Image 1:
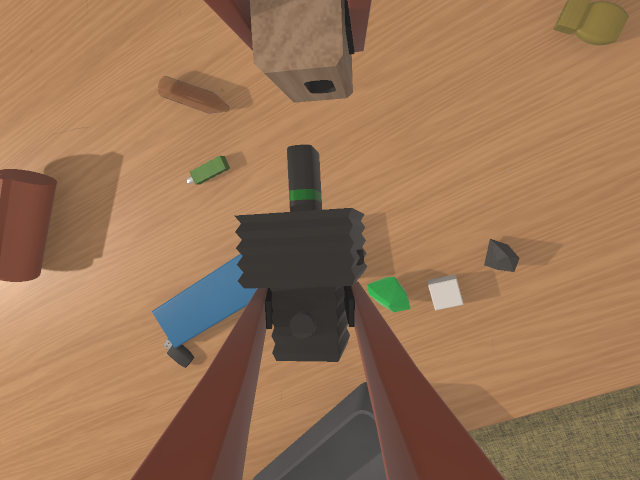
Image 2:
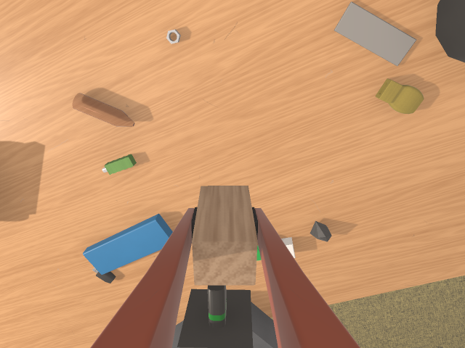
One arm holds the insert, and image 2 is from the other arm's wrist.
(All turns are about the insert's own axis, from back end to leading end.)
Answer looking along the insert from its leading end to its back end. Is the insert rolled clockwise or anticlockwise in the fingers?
Clockwise
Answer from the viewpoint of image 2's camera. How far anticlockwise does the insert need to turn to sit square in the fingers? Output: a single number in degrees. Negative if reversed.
+13
